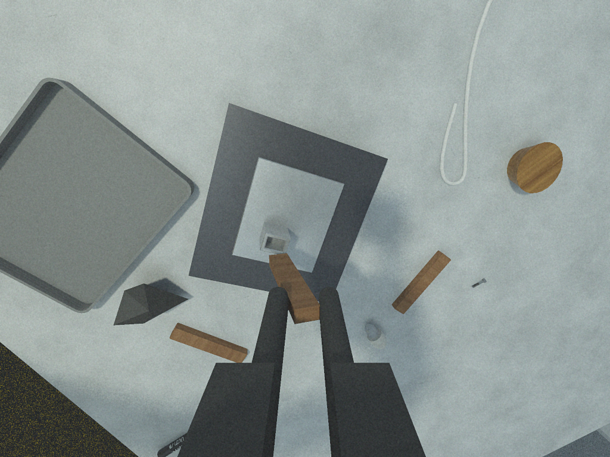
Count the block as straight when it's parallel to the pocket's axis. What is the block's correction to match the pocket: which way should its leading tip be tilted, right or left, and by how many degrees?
Right, 7 degrees
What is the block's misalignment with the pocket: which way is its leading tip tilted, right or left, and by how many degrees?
Left, 7 degrees
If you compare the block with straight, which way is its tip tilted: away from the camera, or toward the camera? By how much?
Away from the camera, 2 degrees
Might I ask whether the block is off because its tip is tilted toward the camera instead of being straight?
No
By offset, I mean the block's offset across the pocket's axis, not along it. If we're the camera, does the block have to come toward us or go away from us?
toward us
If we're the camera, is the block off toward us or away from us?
away from us
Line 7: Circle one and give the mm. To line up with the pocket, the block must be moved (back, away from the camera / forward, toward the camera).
Forward, toward the camera, 8 mm
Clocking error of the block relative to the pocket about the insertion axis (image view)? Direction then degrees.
CCW 18 deg
